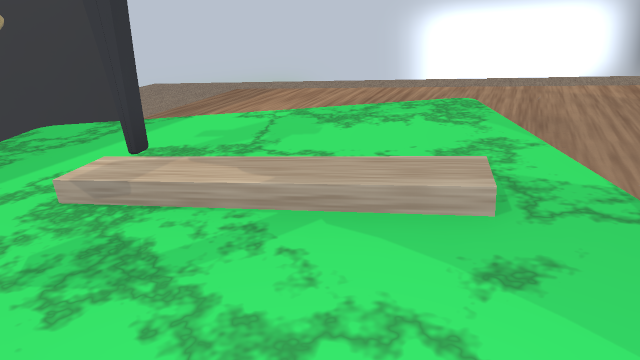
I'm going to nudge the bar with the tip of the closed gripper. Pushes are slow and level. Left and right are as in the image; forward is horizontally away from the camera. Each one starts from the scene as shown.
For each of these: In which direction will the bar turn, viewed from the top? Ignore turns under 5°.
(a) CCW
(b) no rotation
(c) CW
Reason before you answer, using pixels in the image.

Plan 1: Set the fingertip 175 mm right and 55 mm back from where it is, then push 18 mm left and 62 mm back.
Center of mass: (262, 180)
Path: (402, 157) to (385, 201)
Looking along the push, its line passes 69 mm left of the center of mass.
Pushing on the left turns it clockwise.
Answer: c

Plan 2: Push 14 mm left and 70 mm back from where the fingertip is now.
Center of mass: (262, 180)
Path: (139, 151) to (66, 189)
Looking along the push, its line passes 110 mm right of the center of mass.
Pushing on the right turns it counterclockwise.
Answer: a

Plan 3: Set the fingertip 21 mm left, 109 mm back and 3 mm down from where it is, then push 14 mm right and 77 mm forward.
Center of mass: (262, 180)
Path: (10, 226) to (110, 171)
Looking along the push, its line passes 109 mm left of the center of mass.
Pushing on the left turns it clockwise.
Answer: c

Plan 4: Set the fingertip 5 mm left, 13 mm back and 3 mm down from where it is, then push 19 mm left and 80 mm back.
Center of mass: (262, 180)
Path: (126, 161) to (24, 212)
Looking along the push, its line passes 114 mm right of the center of mass.
Pushing on the right turns it counterclockwise.
Answer: a

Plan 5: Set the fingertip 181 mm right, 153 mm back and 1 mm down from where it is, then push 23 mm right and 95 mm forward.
Center of mass: (262, 180)
Path: (463, 236) to (453, 156)
Looking along the push, its line passes 100 mm right of the center of mass.
Pushing on the right turns it counterclockwise.
Answer: a
